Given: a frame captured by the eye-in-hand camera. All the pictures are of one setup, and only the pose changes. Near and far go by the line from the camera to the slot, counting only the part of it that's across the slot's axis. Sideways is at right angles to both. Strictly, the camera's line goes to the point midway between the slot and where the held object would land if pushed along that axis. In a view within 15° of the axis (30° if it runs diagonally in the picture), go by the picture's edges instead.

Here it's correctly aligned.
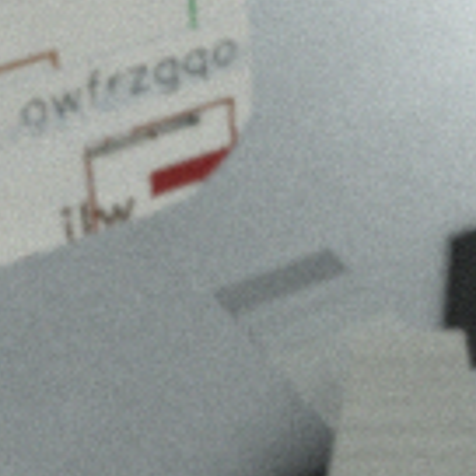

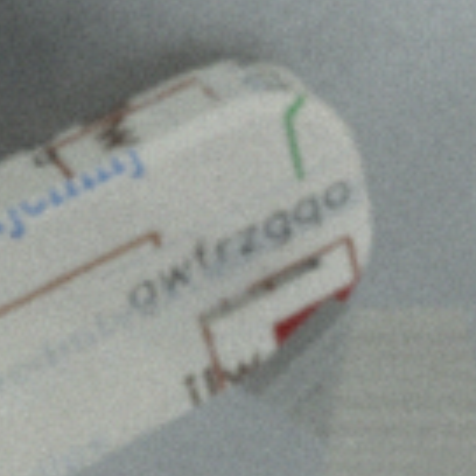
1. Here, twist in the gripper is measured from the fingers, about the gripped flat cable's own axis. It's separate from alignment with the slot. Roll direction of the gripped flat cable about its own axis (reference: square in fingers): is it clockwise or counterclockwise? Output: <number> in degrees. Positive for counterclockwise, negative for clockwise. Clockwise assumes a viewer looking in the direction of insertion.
26
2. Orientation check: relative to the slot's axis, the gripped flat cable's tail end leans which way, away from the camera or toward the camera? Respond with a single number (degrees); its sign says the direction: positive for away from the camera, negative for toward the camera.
-18
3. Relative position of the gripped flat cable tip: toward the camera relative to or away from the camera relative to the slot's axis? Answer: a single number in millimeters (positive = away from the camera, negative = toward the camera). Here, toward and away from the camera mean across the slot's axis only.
3.2
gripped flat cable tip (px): (287, 342)
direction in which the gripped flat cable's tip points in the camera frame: [-0.47, -0.26, 0.84]

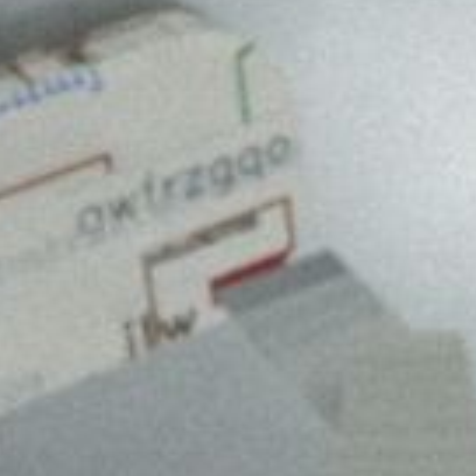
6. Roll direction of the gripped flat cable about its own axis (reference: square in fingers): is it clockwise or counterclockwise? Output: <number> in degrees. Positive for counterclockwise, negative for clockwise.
0
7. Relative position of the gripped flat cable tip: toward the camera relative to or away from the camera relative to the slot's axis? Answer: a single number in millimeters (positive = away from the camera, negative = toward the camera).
-2.2
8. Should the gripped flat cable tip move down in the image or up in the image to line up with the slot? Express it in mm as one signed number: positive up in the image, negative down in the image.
-1.5
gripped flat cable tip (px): (272, 272)
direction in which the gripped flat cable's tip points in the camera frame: [-0.53, -0.54, 0.65]

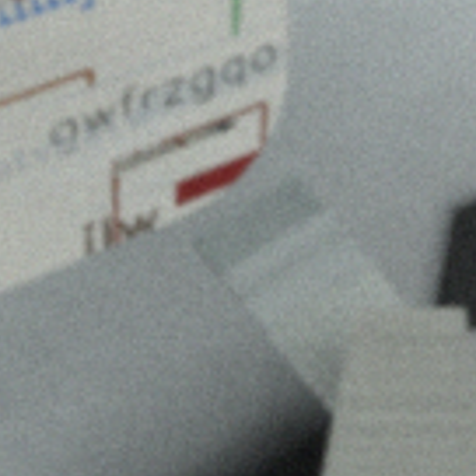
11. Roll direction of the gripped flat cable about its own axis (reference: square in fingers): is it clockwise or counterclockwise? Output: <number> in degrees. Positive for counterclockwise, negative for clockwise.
4
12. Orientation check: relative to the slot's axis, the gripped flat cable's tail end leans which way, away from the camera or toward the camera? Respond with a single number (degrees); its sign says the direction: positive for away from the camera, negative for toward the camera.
22
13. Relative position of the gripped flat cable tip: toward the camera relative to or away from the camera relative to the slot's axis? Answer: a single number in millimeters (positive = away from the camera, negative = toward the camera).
-4.9
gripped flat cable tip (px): (243, 207)
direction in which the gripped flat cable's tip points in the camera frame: [-0.64, -0.75, 0.17]

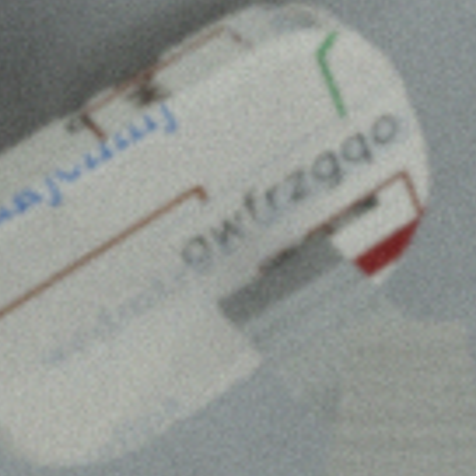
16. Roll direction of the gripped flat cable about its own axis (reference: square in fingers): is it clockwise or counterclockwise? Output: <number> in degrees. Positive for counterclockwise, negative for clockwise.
14
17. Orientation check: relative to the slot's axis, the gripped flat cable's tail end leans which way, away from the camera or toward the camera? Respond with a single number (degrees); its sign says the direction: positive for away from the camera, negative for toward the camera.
3
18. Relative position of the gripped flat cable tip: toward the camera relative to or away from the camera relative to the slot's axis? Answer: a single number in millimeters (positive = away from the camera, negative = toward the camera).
-1.5
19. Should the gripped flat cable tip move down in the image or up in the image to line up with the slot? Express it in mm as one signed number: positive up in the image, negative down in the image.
5.3
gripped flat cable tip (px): (272, 271)
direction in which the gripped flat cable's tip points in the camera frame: [-0.53, -0.54, 0.65]

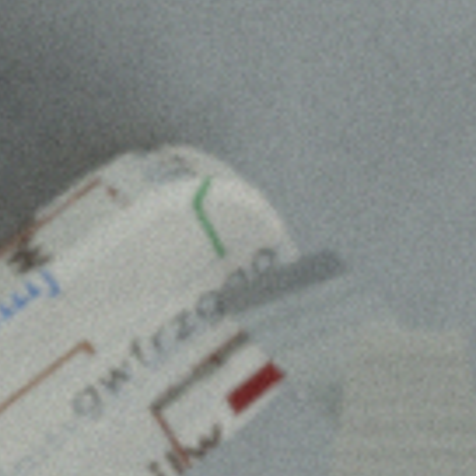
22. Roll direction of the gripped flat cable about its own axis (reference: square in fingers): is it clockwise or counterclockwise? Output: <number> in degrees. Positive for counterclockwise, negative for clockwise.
0
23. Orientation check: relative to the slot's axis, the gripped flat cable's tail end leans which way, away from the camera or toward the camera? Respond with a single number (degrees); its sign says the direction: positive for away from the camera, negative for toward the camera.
-2
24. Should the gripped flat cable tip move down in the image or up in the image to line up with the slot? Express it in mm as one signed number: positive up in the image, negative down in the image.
-10.1
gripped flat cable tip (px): (272, 272)
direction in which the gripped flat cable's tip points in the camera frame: [-0.53, -0.54, 0.65]

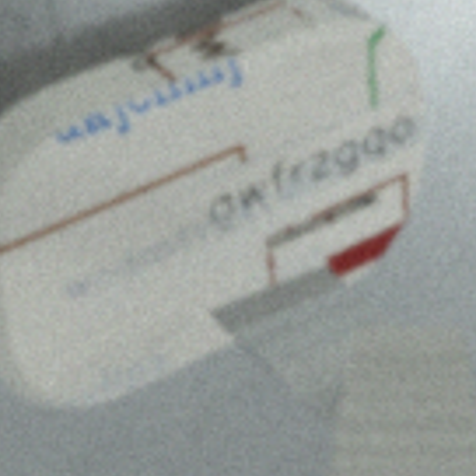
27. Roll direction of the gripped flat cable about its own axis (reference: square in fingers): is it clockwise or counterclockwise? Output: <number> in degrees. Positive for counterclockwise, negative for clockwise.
0
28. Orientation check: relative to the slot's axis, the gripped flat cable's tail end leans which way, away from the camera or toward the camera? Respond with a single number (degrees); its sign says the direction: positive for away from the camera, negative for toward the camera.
-5
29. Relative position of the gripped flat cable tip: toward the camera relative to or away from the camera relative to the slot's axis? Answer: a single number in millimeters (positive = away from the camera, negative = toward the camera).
-6.4
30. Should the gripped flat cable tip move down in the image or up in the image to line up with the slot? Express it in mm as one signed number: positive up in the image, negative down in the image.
8.0
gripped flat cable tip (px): (268, 290)
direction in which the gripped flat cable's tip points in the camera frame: [-0.56, -0.47, 0.68]
